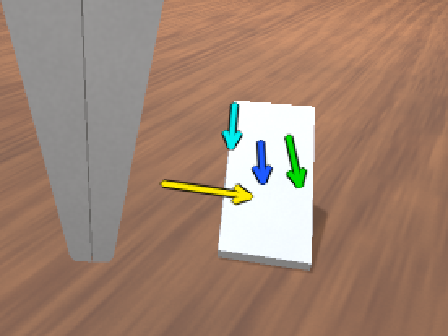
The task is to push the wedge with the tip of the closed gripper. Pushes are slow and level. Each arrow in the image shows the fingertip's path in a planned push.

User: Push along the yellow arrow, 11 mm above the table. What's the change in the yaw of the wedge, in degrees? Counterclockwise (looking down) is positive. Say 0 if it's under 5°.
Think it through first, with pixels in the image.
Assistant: The push goes from (163, 183) to (248, 196).
In the image, it goes mostly right.
The center of mass is at (265, 182). Projected to the push's height, it's at (264, 188).
The push's line passes below the center of mass.
Pushing right, below the center of mass, turns it counterclockwise.
Answer: 17
